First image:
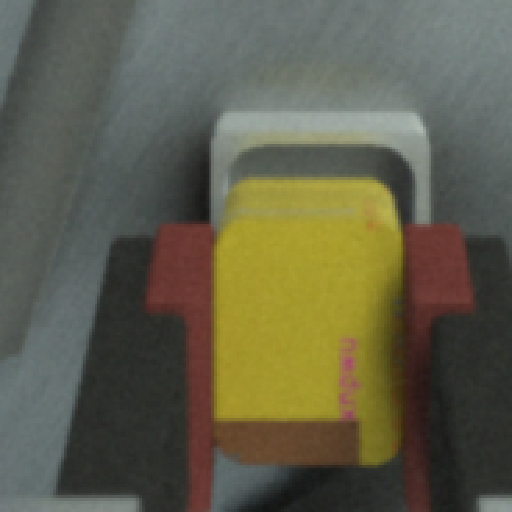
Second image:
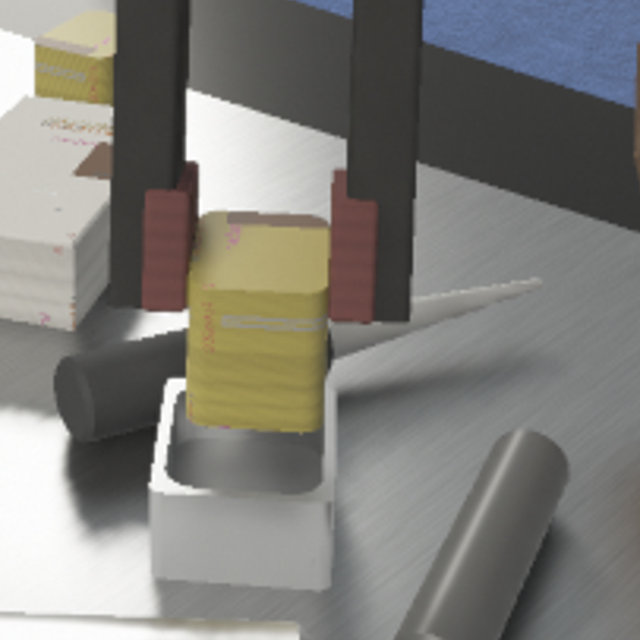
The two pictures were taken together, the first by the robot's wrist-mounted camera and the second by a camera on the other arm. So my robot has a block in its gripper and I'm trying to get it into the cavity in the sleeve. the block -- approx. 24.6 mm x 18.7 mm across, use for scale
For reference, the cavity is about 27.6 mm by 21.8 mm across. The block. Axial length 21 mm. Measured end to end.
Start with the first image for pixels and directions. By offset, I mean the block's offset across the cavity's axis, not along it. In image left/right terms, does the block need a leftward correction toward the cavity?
No
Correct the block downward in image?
No
